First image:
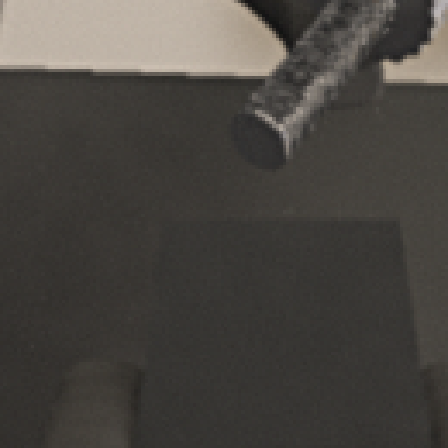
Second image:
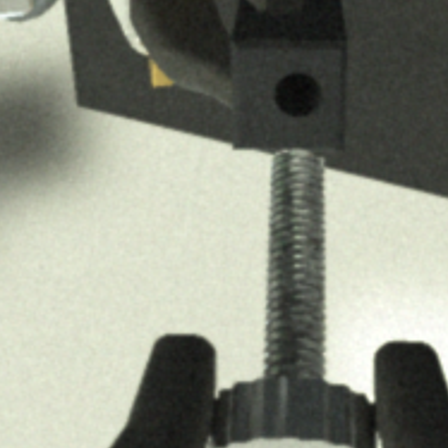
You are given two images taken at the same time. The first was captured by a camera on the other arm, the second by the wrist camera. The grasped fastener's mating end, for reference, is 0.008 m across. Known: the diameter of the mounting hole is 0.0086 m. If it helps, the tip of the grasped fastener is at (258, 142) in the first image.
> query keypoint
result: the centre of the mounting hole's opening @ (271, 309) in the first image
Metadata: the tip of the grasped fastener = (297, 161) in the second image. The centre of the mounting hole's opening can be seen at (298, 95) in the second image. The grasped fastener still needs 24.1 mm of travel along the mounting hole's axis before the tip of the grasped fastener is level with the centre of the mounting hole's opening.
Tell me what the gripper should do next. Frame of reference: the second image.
Swing the grasped fastener's back end 27.5° towards the camera, pivoting on its leading end. Move the grasped fastener 1.4 mm away from the camera. Then slide it straight in.
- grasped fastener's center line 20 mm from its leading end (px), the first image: (331, 50)
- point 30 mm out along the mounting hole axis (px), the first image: (270, 111)
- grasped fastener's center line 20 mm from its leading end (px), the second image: (295, 299)
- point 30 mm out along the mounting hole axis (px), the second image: (298, 192)
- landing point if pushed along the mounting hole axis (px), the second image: (297, 87)
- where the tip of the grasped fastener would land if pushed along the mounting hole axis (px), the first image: (256, 308)
